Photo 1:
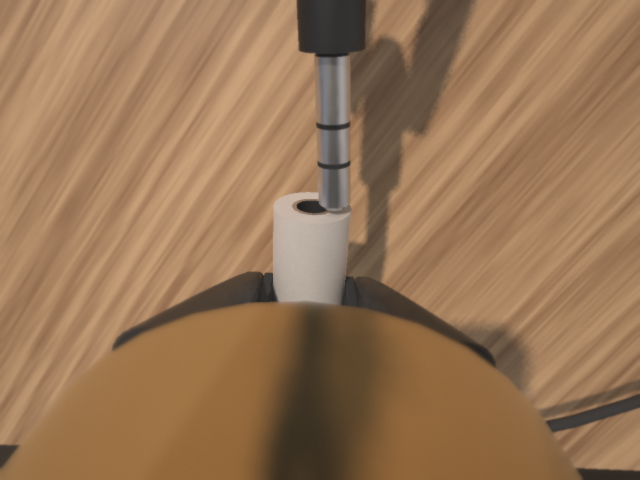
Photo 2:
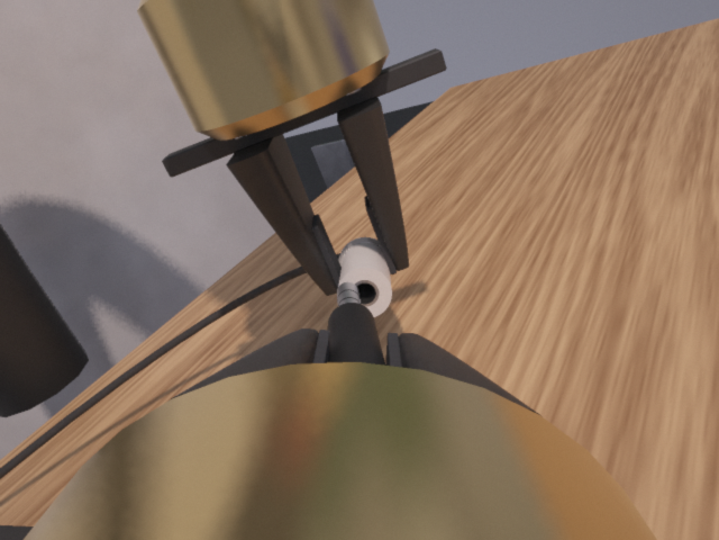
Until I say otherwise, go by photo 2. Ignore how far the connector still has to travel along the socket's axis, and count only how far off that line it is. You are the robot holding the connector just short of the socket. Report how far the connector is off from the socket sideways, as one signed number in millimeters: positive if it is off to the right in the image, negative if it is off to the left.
-5 mm
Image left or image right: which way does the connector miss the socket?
Image left
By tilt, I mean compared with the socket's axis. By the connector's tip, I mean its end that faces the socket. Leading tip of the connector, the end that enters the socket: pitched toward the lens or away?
Away
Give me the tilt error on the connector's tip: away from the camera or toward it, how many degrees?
Away from the camera, 3°
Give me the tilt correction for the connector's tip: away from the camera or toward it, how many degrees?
Toward the camera, 3°
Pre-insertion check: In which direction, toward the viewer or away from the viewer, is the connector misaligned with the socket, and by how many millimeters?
Toward the viewer, 1 mm
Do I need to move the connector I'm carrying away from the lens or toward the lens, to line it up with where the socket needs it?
I need to move it away from the lens.
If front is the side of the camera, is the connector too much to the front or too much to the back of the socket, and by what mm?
Too much to the front, 1 mm.
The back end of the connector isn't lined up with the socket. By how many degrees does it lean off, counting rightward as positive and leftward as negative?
+4°
